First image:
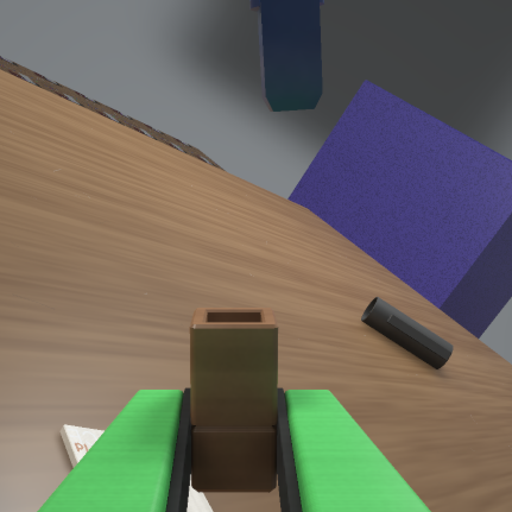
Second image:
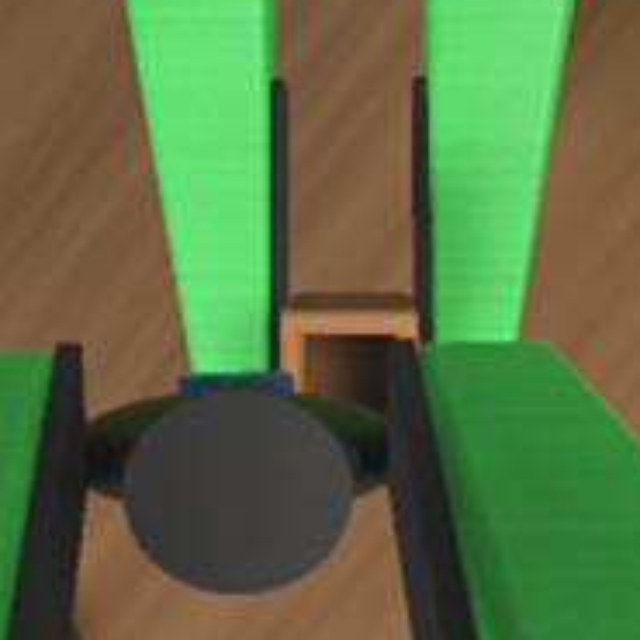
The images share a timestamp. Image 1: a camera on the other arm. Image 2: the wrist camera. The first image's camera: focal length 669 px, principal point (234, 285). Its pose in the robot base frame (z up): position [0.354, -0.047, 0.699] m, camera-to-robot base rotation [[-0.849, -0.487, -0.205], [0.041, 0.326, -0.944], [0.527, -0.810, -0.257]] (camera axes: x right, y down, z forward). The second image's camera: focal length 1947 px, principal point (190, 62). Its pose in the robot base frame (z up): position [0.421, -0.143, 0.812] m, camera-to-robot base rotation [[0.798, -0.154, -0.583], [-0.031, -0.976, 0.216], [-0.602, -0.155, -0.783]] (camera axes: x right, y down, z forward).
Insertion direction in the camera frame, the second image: [0.09, 0.05, 0.99]
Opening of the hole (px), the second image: (349, 380)
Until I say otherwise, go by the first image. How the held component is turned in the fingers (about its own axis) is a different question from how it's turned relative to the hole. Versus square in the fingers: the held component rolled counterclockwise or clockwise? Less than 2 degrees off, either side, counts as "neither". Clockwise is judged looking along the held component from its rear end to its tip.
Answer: neither
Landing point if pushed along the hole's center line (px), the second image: (258, 380)
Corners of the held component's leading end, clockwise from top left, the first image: (270, 111), (309, 109), (314, 108), (273, 111)
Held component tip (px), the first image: (291, 110)
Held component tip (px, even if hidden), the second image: (236, 423)
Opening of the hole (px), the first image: (234, 315)
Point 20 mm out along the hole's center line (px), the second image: (347, 409)
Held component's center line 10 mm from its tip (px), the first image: (288, 30)
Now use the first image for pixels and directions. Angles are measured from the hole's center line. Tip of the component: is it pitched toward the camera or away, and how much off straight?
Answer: Away, 5°
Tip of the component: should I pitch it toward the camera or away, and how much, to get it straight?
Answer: Toward, 5°
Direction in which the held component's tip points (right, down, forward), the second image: [0.02, 0.14, 0.99]
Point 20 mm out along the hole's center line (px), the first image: (234, 170)
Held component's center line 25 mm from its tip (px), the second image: (236, 443)
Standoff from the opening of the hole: 28 mm
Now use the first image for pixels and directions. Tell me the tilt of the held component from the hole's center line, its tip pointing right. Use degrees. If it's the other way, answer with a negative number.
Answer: 4
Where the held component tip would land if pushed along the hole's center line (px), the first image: (289, 315)
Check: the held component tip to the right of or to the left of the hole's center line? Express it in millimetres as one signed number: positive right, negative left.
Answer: 8
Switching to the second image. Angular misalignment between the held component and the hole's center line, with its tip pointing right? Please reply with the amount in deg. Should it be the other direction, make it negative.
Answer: -4
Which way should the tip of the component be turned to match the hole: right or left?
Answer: Right
